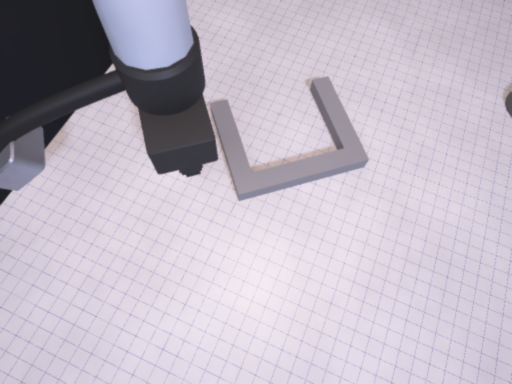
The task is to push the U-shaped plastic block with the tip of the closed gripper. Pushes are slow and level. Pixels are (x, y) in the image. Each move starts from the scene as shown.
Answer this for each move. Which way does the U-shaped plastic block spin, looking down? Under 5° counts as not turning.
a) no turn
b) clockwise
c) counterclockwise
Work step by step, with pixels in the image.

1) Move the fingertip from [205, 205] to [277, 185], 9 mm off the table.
Center of mass: [290, 145]
Looking along the push, its line passes 42 mm right of the center of mass.
Pushing on the right turns it counterclockwise.
Answer: c

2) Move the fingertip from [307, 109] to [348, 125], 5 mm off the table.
Center of mass: [290, 145]
Looking along the push, its line passes 57 mm left of the center of mass.
Pushing on the left turns it clockwise.
Answer: b

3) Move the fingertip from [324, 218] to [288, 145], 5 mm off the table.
Center of mass: [290, 145]
Looking along the push, its line passes 1 mm left of the center of mass.
That leaves almost no lever to turn it.
Answer: a

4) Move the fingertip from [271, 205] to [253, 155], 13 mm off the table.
Center of mass: [290, 145]
Looking along the push, its line passes 44 mm left of the center of mass.
Pushing on the left turns it clockwise.
Answer: b

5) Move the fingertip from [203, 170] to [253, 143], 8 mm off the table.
Center of mass: [290, 145]
Looking along the push, its line passes 25 mm left of the center of mass.
Pushing on the left turns it clockwise.
Answer: b

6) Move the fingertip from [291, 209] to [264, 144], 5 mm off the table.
Center of mass: [290, 145]
Looking along the push, its line passes 26 mm left of the center of mass.
Pushing on the left turns it clockwise.
Answer: b
